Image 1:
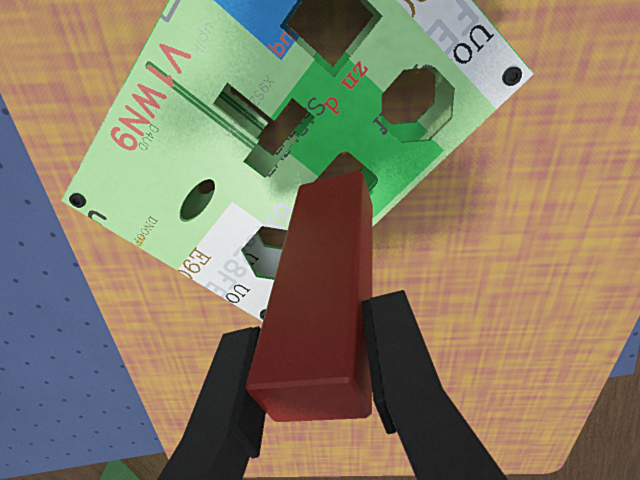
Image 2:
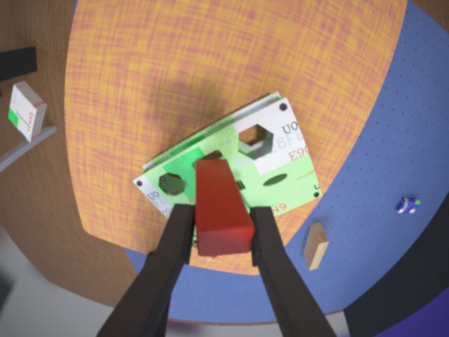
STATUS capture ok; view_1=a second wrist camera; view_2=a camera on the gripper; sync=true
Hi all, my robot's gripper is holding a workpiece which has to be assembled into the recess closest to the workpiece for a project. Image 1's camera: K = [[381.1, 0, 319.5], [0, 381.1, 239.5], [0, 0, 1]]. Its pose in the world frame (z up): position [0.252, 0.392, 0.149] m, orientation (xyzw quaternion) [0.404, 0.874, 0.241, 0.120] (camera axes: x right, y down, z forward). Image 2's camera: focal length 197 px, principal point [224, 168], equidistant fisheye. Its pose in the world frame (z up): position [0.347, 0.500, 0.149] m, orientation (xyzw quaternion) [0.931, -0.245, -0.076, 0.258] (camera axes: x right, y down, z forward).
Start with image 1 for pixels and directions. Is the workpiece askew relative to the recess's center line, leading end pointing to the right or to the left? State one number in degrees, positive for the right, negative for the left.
6

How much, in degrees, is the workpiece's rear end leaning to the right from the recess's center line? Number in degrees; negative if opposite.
-6

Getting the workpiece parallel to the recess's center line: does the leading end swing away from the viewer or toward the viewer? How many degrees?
10° away

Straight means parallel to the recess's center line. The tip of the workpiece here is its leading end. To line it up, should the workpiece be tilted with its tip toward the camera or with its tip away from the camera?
Tilt it 10° with its tip away from the camera.

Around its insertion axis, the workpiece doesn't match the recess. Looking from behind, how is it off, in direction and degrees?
Clockwise by 31°
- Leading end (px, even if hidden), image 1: [335, 196]
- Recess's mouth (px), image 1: [339, 189]
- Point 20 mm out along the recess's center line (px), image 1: [340, 212]
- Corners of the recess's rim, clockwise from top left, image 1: [343, 148], [381, 179], [334, 226], [298, 198]
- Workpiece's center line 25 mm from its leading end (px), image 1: [330, 238]
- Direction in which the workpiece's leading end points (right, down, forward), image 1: [0.11, -0.66, 0.75]
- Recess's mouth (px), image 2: [210, 165]
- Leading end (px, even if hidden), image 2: [211, 169]
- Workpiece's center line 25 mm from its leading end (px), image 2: [214, 184]
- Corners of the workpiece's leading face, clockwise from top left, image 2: [196, 160], [226, 159], [226, 177], [197, 178]
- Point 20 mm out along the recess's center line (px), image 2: [208, 179]
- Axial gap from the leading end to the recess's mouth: 6 mm
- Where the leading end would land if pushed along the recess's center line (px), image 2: [212, 165]
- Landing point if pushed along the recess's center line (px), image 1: [335, 189]
